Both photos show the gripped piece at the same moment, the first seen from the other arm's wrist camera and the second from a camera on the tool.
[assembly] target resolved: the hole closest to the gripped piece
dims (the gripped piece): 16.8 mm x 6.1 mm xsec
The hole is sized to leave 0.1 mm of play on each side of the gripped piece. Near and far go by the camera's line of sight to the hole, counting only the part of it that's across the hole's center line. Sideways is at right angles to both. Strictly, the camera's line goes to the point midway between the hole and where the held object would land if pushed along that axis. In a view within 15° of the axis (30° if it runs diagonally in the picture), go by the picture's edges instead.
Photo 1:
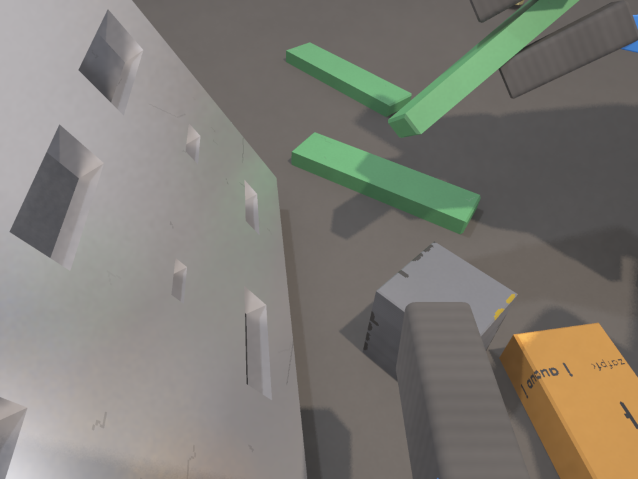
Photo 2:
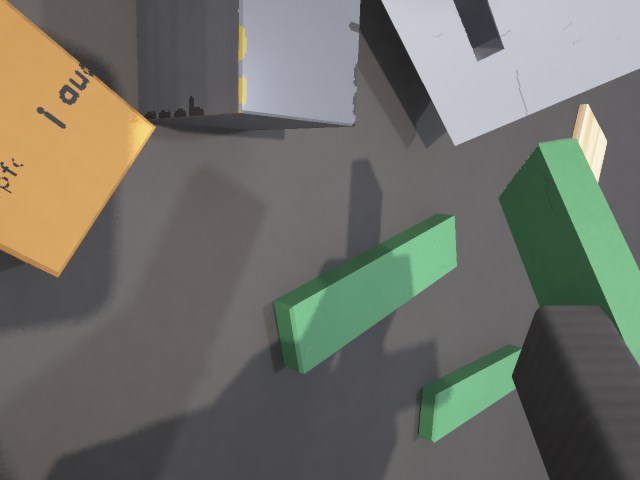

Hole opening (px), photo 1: (251, 206)
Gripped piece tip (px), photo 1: (401, 128)
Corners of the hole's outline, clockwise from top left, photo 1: (244, 179), (257, 194), (259, 235), (245, 220)
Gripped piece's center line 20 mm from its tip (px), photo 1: (462, 76)
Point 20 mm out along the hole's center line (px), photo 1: (315, 173)
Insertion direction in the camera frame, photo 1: [-0.87, 0.41, 0.27]
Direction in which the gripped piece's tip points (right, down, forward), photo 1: [-0.76, 0.64, 0.03]
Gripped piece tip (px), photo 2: (532, 167)
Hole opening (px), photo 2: (479, 24)
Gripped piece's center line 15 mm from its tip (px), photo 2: (567, 250)
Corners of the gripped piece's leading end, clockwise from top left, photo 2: (539, 142), (568, 138), (526, 188), (501, 192)
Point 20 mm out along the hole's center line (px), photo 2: (500, 75)
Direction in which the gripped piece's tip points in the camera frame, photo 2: [-0.20, -0.90, 0.38]
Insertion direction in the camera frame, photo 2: [0.00, -0.77, 0.64]
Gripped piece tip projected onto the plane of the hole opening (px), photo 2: (477, 31)
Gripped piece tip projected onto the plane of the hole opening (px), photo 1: (253, 205)
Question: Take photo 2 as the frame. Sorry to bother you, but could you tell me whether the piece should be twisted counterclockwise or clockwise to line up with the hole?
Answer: Counterclockwise
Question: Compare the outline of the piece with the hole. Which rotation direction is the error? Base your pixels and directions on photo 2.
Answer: Clockwise
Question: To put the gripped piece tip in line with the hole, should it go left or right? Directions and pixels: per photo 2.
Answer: Right
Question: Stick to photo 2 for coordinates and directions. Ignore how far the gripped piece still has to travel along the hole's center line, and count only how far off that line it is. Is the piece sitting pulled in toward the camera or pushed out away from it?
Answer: Pushed out away from the camera, 1.2 mm.
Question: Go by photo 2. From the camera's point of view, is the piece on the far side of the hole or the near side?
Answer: The far side
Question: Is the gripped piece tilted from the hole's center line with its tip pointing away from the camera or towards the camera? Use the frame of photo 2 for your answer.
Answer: Towards
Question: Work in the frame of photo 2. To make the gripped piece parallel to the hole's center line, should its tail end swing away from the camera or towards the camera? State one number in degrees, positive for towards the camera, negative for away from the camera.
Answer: 20
